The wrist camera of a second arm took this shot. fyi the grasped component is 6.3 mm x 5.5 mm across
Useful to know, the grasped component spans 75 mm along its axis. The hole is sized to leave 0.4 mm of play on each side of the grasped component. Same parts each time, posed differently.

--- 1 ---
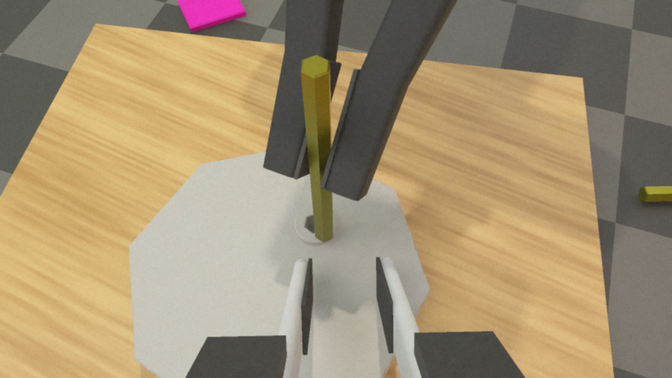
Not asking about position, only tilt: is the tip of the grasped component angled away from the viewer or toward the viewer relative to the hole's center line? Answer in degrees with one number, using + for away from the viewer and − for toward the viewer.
0.5
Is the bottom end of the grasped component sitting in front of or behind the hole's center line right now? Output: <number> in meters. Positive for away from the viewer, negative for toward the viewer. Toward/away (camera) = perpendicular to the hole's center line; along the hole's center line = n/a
-0.0042
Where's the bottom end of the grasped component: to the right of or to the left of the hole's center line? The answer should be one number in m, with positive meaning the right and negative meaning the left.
0.0026
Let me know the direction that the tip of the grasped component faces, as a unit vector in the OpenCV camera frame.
[0.01, 0.51, 0.86]
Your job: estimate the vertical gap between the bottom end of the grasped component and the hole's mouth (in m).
0.0002 m

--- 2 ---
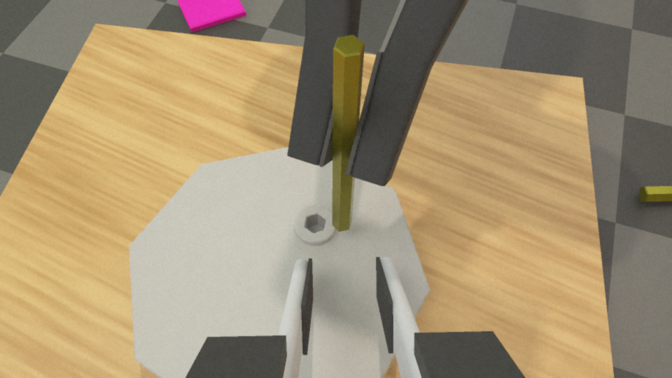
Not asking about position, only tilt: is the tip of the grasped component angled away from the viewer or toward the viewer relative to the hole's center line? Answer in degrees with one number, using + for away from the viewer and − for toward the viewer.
0.2
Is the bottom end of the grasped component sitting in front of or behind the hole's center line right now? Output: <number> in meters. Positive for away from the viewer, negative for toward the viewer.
-0.0022
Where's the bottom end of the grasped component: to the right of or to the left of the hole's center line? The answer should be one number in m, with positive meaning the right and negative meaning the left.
0.0083
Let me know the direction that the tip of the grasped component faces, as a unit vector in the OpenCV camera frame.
[-0.01, 0.52, 0.86]
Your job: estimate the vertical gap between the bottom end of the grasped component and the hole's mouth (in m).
0.0032 m

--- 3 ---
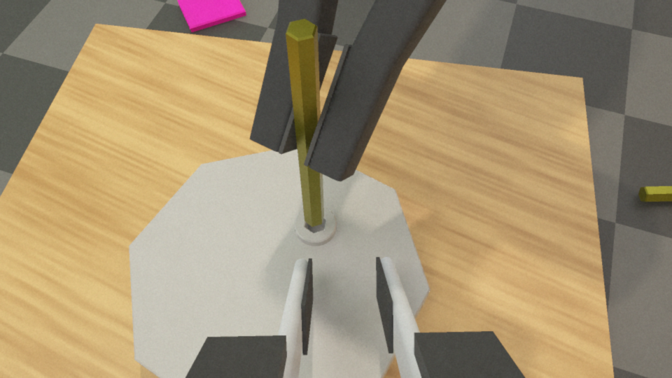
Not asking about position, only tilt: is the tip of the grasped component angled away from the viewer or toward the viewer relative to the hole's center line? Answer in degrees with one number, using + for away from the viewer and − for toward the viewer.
-0.7
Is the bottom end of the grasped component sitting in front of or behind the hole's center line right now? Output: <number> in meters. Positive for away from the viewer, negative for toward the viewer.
-0.0016
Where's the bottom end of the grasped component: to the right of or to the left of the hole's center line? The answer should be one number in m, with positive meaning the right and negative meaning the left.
-0.0002
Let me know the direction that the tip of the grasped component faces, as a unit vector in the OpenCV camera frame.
[0.00, 0.53, 0.85]
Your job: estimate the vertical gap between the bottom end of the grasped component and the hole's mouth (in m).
0.0059 m

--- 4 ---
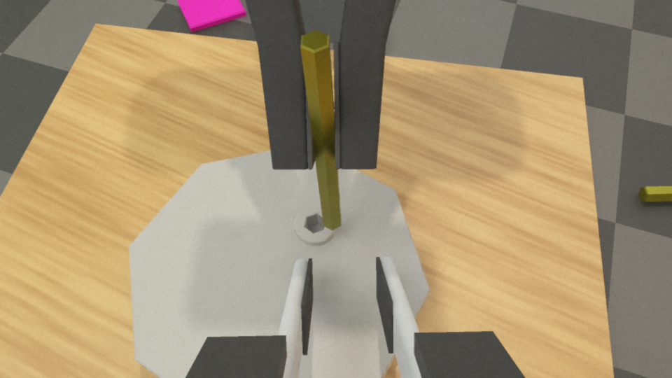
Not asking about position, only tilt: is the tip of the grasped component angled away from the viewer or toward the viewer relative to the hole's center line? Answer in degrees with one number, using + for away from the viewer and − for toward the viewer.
-0.4
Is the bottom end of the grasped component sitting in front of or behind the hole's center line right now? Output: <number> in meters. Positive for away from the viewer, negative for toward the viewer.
-0.0018
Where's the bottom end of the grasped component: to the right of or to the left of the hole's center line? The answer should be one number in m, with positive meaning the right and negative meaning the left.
0.0054
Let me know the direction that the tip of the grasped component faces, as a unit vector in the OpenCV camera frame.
[0.04, 0.52, 0.85]
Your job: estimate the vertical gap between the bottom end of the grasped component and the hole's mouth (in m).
0.0034 m

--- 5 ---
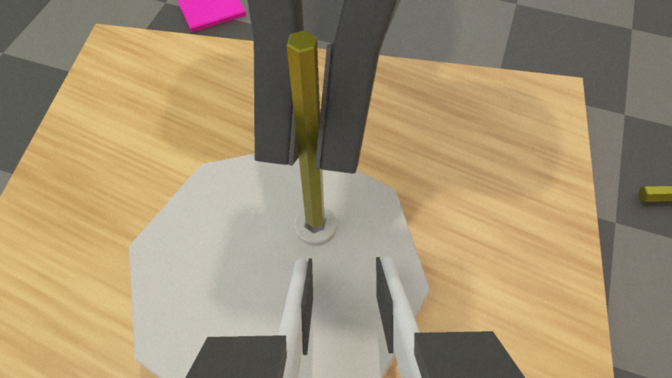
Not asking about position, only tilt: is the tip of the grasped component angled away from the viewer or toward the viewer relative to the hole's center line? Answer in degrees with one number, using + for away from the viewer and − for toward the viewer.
0.0
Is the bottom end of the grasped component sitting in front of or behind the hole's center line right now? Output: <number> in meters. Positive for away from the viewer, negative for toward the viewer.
0.0000
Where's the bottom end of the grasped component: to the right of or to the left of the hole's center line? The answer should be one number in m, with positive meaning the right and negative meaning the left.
0.0000
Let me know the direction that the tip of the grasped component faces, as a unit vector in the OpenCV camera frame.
[0.00, 0.52, 0.86]
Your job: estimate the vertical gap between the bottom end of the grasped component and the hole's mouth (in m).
0.0023 m
